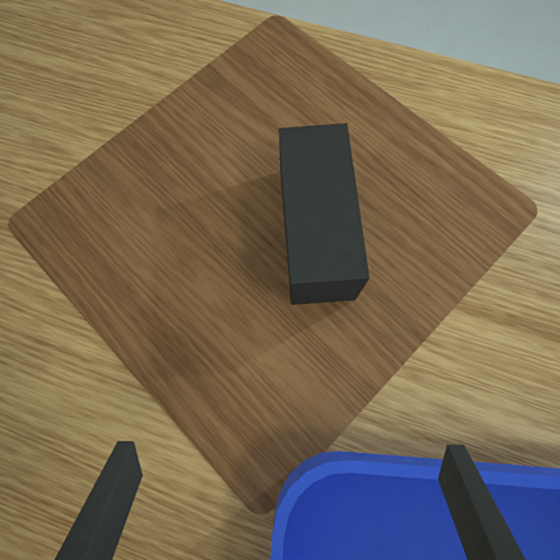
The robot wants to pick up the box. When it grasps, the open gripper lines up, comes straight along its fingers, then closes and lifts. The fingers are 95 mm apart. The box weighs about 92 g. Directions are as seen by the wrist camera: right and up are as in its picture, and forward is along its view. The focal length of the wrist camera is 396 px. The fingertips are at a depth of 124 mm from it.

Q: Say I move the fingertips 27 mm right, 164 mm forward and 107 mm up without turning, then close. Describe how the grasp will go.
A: It's held firmly, and lifts cleanly.

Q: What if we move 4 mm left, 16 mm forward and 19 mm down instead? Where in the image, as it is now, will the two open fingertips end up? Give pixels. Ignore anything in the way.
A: [144, 492] and [413, 496]

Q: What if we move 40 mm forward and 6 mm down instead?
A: [172, 430] and [402, 432]

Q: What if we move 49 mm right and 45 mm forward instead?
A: [289, 411] and [512, 413]

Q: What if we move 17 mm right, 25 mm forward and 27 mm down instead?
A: [207, 501] and [461, 504]
